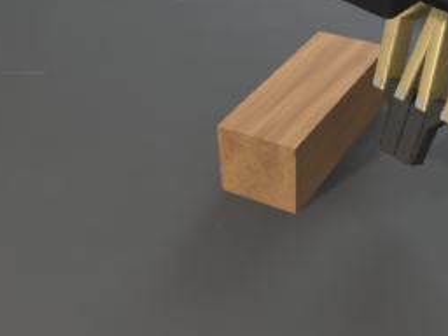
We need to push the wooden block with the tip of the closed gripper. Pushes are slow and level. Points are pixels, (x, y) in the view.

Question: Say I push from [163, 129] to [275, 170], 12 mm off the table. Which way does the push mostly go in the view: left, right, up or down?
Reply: right

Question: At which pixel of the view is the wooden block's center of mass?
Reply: [308, 114]

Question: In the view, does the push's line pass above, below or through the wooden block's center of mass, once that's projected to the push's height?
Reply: Below it

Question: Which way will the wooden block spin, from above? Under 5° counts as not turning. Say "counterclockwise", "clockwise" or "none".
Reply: counterclockwise
